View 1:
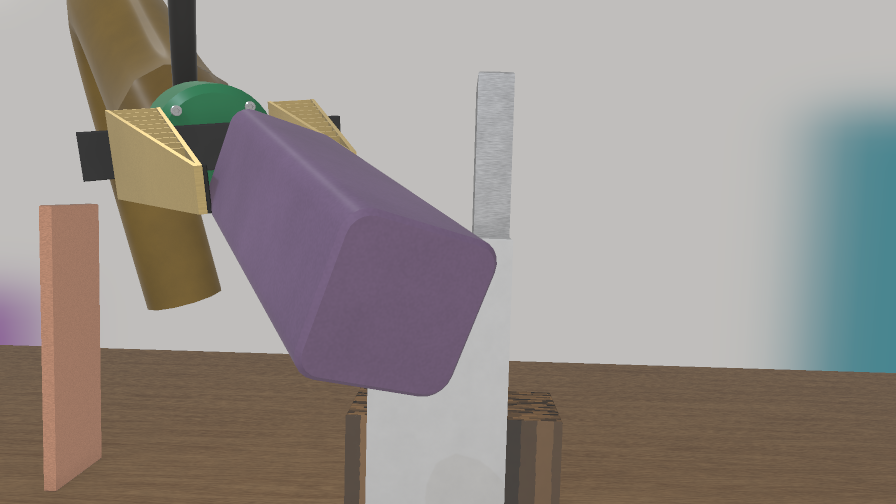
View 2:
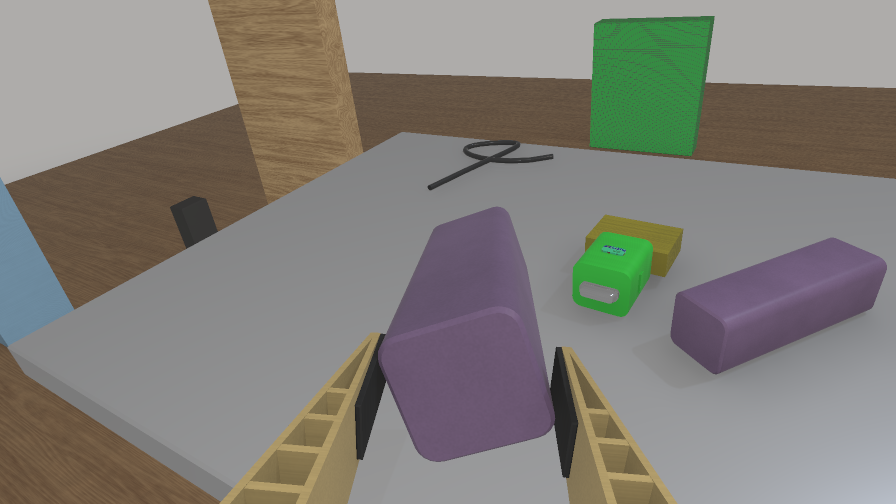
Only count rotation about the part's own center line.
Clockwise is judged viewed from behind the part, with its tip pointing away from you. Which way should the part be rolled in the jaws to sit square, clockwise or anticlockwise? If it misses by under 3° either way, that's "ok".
clockwise
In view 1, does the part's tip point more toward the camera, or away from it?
toward
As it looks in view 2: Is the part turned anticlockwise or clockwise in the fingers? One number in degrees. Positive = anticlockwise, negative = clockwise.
23
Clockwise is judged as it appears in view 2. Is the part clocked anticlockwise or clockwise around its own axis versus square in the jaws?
anticlockwise
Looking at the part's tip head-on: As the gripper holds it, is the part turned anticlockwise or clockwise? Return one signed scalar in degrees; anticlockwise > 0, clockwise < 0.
-23
